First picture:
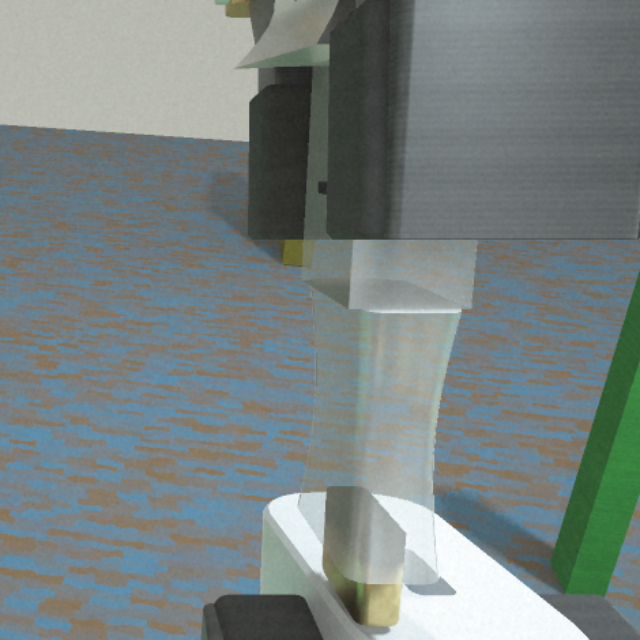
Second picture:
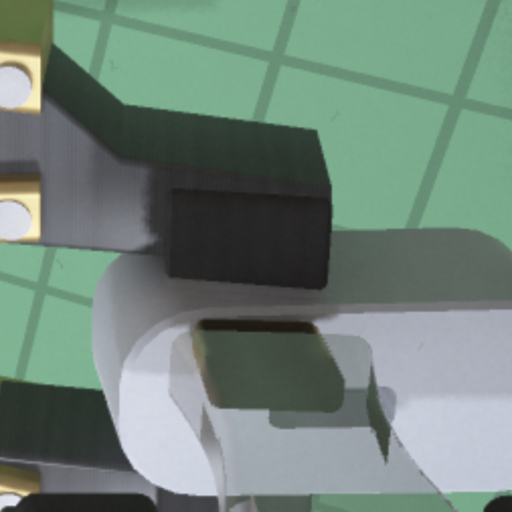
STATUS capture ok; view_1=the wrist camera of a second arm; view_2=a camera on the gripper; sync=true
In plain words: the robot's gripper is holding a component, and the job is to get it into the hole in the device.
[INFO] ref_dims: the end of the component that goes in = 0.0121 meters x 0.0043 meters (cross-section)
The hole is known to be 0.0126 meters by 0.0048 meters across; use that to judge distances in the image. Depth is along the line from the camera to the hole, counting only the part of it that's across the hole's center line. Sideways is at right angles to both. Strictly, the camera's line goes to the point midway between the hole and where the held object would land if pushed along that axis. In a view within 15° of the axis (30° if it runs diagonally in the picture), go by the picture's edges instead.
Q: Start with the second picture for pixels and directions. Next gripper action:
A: Swing the component's back end 3 degrees to the right, pivoting on its tip. Shift the component 3.3 mm to the right and 12.0 mm further from the camera. Then push it straight in.
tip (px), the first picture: (358, 595)
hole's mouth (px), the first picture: (412, 570)
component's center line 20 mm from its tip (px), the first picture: (371, 403)
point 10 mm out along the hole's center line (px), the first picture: (416, 481)
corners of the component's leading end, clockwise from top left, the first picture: (320, 567), (359, 568), (400, 626), (357, 625)
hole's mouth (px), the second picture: (332, 407)
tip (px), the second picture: (254, 337)
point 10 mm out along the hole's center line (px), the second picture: (369, 470)
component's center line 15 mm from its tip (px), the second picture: (292, 429)
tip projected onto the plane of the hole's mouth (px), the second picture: (251, 331)
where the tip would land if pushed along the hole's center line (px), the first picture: (357, 605)
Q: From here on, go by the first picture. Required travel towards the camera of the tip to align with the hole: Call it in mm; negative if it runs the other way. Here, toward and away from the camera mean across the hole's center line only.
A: -11.3
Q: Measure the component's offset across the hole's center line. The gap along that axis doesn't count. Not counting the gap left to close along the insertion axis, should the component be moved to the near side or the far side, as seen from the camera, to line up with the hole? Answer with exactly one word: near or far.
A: far
